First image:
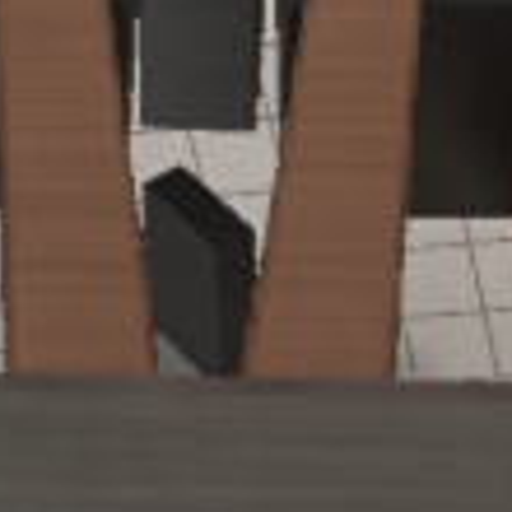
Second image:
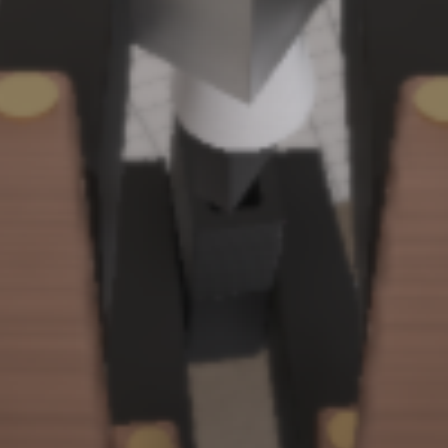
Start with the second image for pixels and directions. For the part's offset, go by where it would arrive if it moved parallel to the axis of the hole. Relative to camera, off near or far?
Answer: Near
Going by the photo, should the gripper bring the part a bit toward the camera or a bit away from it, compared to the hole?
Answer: A bit away from the camera, 5.7 mm.
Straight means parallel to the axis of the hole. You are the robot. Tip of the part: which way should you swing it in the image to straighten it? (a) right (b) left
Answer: b
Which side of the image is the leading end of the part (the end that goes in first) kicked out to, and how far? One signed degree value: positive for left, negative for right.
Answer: -2.7°
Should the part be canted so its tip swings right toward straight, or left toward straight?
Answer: Left
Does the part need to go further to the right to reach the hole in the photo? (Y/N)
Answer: N
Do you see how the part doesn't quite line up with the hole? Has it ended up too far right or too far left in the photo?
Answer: It's ended up too far right.
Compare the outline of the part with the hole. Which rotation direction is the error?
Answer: Clockwise
